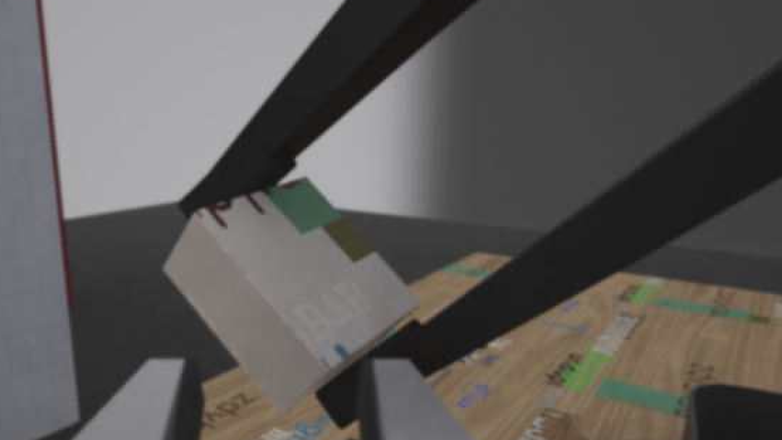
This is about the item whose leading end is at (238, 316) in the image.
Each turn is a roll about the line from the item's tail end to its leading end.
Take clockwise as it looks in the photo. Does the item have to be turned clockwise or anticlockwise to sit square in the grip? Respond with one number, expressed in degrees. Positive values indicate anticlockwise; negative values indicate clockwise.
-6
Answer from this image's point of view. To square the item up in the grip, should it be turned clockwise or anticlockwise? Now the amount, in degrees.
clockwise, 6°
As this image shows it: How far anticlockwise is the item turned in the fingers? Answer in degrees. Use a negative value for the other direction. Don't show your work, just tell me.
6
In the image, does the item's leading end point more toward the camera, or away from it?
toward
